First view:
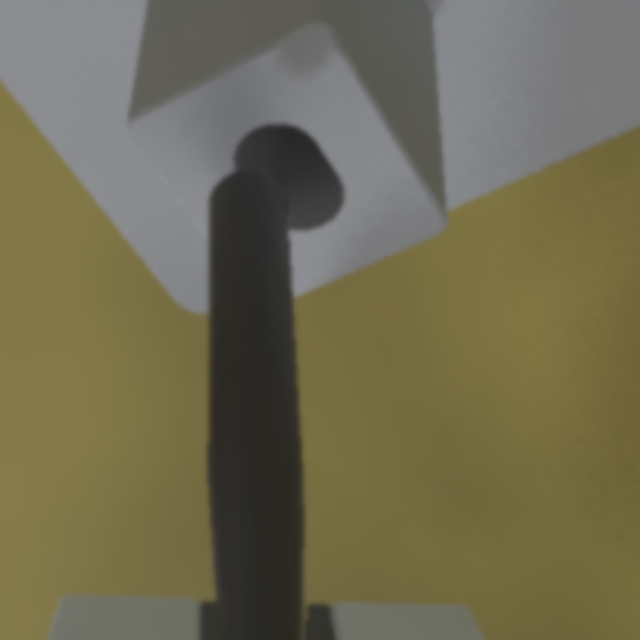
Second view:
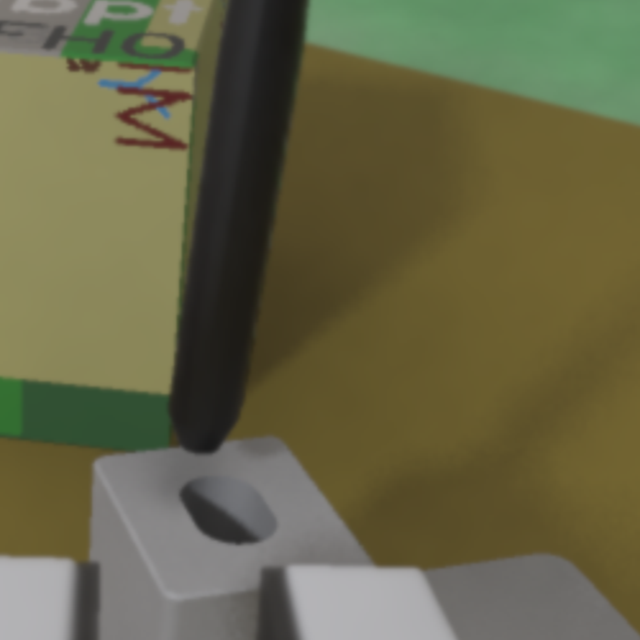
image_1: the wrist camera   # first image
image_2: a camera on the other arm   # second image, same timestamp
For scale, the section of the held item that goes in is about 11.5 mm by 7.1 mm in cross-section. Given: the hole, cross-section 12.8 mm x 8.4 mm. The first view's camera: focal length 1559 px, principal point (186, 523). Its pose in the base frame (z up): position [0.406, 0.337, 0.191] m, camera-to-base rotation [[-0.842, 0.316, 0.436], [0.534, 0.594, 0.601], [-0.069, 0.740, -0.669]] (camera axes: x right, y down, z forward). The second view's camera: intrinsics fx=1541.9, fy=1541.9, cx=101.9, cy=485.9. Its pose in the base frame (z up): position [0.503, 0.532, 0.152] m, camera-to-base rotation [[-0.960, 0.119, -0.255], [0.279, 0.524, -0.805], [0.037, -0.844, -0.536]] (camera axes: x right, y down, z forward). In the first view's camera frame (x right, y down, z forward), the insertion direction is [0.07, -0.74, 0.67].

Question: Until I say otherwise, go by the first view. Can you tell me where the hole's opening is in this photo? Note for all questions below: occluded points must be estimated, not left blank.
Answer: (289, 178)
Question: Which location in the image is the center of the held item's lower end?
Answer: (247, 199)
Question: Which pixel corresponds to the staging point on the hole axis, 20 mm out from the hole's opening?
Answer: (283, 316)
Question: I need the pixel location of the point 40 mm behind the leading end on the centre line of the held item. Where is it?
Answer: (257, 516)
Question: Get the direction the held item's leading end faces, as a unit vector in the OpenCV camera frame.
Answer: [0.01, -0.72, 0.69]
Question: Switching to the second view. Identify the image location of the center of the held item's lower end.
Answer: (201, 437)
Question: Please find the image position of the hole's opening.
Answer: (228, 509)
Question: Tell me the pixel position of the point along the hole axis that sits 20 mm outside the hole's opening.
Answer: (245, 331)
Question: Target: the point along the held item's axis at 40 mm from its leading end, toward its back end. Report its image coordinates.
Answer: (263, 39)
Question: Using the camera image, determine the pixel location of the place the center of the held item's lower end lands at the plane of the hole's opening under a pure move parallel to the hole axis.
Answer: (196, 491)
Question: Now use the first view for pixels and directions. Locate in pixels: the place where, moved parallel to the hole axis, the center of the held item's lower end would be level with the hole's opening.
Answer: (250, 158)
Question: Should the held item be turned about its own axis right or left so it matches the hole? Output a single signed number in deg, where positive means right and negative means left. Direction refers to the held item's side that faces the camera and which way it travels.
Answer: -29
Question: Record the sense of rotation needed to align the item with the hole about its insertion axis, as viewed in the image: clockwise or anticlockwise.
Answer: anticlockwise
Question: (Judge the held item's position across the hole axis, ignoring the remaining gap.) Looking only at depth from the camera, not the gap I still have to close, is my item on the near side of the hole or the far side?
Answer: It's on the near side.
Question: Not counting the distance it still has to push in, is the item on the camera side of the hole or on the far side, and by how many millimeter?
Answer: On the camera side, 2 mm.
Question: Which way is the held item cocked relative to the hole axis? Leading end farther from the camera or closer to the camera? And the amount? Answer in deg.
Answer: Farther, 2°
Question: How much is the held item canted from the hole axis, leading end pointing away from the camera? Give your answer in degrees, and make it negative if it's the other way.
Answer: +2
